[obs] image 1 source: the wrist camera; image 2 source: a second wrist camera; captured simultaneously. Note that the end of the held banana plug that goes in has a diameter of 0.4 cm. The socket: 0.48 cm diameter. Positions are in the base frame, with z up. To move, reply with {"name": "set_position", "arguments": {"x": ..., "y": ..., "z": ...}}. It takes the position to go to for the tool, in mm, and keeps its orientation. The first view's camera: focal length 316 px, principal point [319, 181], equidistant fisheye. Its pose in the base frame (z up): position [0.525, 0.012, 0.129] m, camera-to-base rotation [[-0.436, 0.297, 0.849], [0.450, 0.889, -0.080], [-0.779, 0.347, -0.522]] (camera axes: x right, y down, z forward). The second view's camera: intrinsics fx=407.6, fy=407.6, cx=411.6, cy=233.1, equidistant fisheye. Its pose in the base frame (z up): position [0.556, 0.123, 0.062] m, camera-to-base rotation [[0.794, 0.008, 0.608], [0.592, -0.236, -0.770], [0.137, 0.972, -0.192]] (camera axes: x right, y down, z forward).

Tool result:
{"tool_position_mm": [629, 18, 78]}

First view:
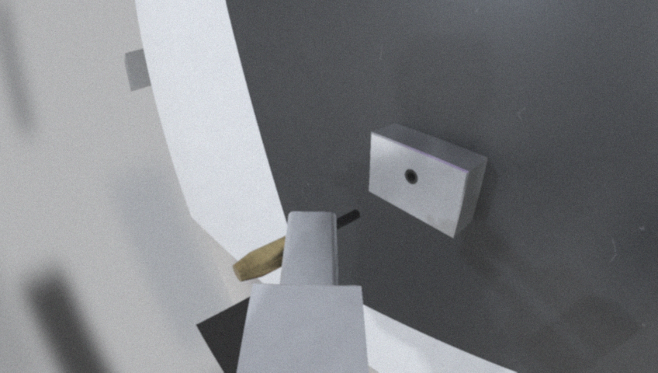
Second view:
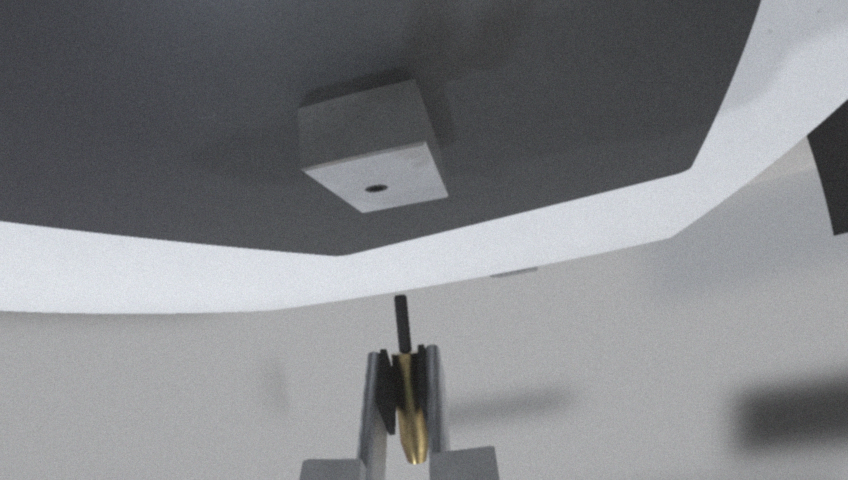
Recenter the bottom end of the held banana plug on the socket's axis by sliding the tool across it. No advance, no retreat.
{"name": "set_position", "arguments": {"x": 627, "y": 16, "z": 78}}
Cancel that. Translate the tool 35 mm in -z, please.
{"name": "set_position", "arguments": {"x": 629, "y": 18, "z": 43}}
